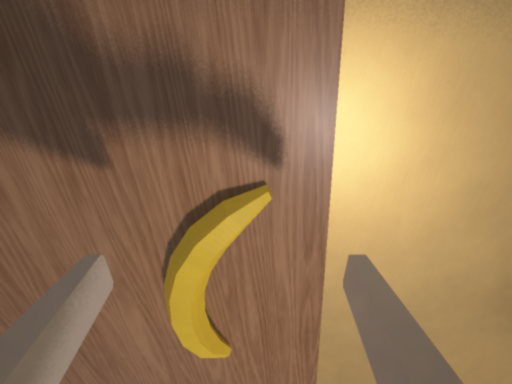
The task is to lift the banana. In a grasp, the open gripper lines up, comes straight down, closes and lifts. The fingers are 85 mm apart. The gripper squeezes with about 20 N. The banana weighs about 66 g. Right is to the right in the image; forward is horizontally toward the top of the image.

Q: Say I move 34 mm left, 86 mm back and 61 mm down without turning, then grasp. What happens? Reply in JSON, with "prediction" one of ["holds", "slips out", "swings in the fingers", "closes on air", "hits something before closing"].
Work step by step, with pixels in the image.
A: Open fingertips: (134, 294) and (253, 293)
Their height above the table: 10 mm
Way in: clear.
The fingers overlap it by 14 mm from their tips.
Width at the pads: 28 mm
Once gripped, the pads press on it head-on.
Weight: about 66 g
Center of mass: (199, 288), 10 mm horizontally from the middle of where it's gripped
The pads can hold that.
Answer: {"prediction": "holds"}

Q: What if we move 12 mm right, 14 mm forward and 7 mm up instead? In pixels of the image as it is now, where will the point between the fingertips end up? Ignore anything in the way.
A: (261, 252)

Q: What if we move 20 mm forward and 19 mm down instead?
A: (229, 195)
